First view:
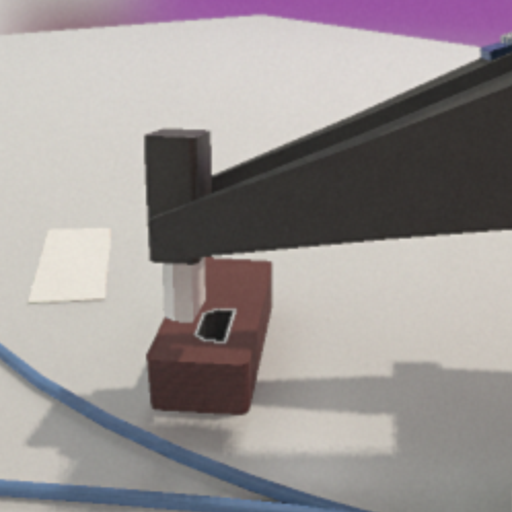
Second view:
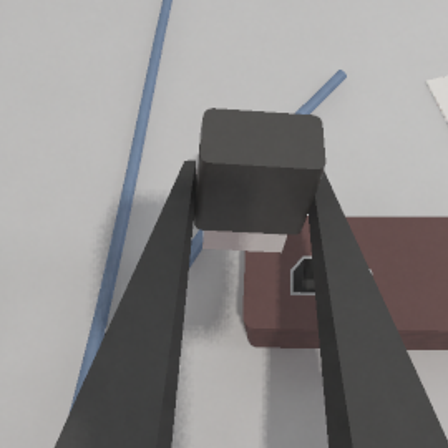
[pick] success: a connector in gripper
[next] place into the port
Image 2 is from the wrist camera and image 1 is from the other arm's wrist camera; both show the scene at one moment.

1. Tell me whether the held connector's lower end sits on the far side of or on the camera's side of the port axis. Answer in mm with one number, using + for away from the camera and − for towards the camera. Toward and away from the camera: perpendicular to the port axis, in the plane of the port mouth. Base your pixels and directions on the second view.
5.2

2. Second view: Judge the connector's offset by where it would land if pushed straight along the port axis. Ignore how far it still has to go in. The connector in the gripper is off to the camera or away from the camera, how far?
Away from the camera, 5.2 mm.

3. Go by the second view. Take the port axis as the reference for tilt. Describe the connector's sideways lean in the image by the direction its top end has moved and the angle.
Right, 9°

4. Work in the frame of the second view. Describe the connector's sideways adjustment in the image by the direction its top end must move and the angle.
Left, 9°

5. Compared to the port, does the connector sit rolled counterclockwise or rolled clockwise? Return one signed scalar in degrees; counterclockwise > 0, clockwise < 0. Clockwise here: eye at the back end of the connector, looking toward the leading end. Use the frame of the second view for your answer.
1
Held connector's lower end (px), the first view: (184, 310)
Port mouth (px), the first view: (215, 324)
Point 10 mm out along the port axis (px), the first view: (214, 297)
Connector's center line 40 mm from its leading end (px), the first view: (180, 169)
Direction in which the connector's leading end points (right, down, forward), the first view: [-0.04, 0.92, 0.39]
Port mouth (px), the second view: (331, 275)
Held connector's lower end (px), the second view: (242, 235)
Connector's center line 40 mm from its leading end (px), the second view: (258, 160)
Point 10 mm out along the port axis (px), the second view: (332, 262)
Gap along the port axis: 17.3 mm
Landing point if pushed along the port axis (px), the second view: (246, 259)
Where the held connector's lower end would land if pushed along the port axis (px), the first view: (187, 361)

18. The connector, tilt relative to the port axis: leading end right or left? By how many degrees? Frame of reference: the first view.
Left, 1 degree
